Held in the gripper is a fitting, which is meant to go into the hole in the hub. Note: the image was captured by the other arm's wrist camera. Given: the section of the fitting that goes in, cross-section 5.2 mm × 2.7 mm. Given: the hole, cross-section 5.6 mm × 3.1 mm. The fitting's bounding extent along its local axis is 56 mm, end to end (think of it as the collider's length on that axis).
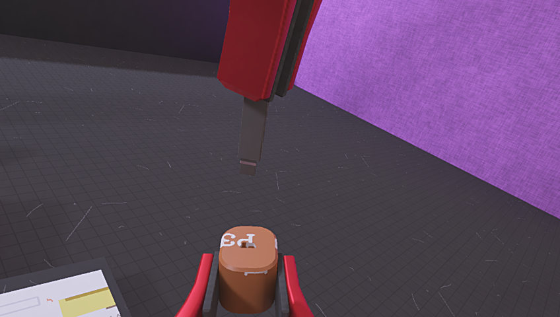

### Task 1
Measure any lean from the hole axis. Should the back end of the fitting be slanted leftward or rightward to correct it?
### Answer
It should be slanted leftward.
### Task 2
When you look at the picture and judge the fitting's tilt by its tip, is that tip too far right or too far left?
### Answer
The tip is too far left.
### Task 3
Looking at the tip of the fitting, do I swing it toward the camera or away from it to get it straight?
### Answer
Toward
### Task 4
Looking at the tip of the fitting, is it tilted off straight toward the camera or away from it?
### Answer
Away
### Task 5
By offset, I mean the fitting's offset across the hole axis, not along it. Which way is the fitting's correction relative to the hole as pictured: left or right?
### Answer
Right
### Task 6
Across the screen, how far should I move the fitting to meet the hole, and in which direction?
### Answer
1 mm to the right
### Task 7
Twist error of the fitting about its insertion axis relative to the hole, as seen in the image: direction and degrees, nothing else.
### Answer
clockwise 9°
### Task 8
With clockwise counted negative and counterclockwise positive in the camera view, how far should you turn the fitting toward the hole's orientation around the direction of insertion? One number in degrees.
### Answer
+9°
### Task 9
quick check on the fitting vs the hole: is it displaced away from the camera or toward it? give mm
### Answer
away from the camera, 5 mm
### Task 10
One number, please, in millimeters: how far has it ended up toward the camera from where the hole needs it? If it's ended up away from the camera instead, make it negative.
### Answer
-5 mm
